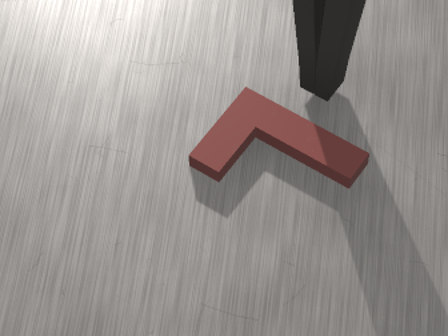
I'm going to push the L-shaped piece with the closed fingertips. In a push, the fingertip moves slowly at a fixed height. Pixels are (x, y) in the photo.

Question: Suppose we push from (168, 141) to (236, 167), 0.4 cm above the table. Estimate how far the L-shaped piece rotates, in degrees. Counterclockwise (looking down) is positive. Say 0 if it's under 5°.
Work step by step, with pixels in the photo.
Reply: In the photo, it goes mostly right.
The center of mass is at (273, 139).
The push's line passes below the center of mass.
Pushing right, below the center of mass, turns it counterclockwise.
Answer: 22
